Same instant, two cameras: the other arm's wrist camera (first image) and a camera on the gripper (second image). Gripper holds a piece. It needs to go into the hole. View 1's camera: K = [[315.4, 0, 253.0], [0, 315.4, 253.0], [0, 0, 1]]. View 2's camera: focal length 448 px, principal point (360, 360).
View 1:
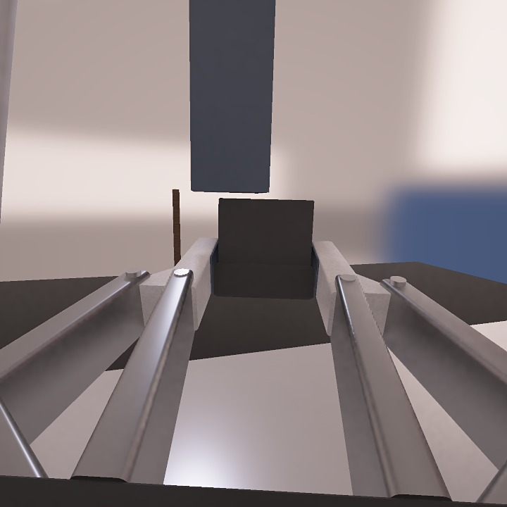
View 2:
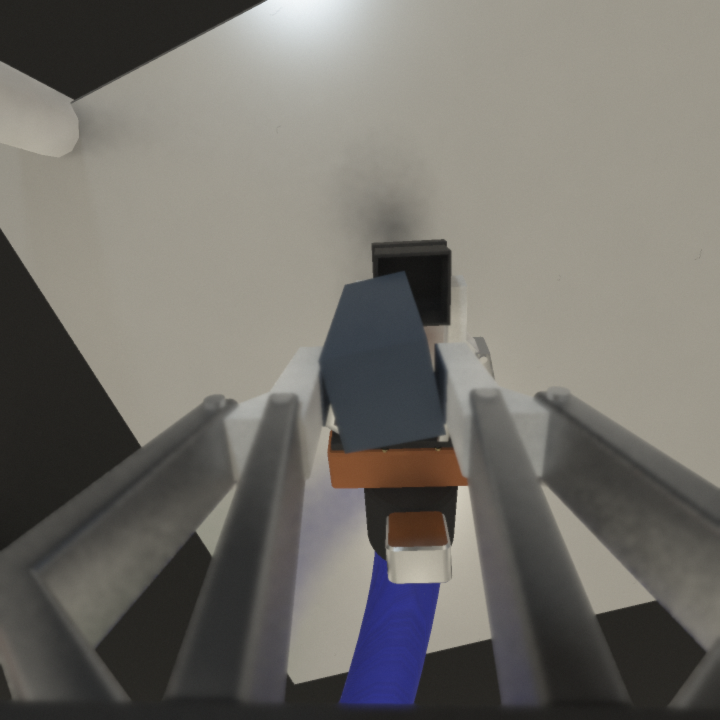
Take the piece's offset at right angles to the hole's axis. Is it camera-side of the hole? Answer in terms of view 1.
Yes.
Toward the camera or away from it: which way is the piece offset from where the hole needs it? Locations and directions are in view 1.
Toward
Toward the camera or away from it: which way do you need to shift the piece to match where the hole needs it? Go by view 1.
Away
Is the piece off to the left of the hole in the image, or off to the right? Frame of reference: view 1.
It's off to the left.
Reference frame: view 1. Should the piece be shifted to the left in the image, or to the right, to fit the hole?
It should be shifted to the right.
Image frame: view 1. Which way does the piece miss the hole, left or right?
left
